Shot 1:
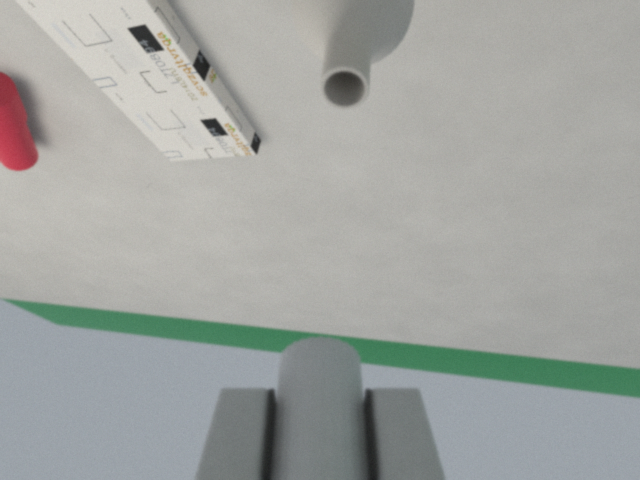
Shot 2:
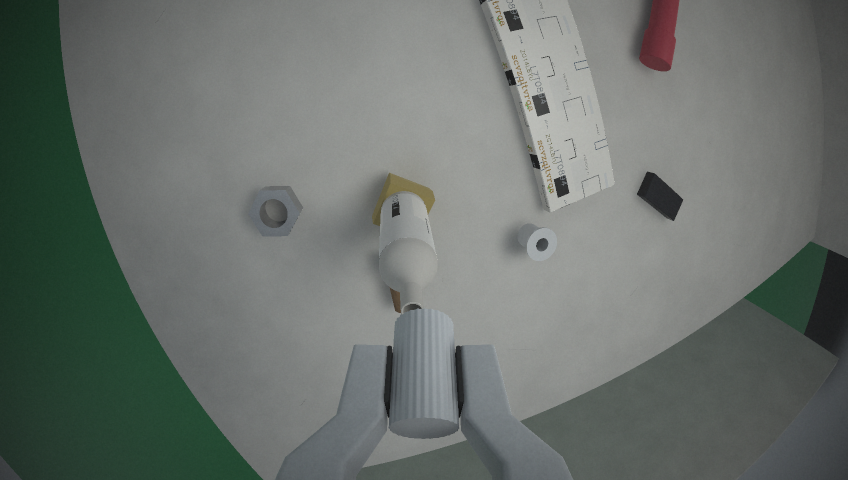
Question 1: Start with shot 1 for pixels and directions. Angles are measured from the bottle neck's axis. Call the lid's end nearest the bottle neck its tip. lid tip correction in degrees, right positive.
4

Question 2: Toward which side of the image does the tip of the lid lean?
Left

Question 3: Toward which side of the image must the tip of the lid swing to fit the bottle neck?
Right

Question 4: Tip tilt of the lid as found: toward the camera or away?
As found, the tip is tilted 11° away from the camera.

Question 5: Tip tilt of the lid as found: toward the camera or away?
As found, the tip is tilted 11° away from the camera.

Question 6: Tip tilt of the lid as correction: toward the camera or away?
As correction, the tip should be tilted 11° toward the camera.

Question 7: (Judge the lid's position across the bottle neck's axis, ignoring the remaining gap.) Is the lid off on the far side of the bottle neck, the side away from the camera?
Yes

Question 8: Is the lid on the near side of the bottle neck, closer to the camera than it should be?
No
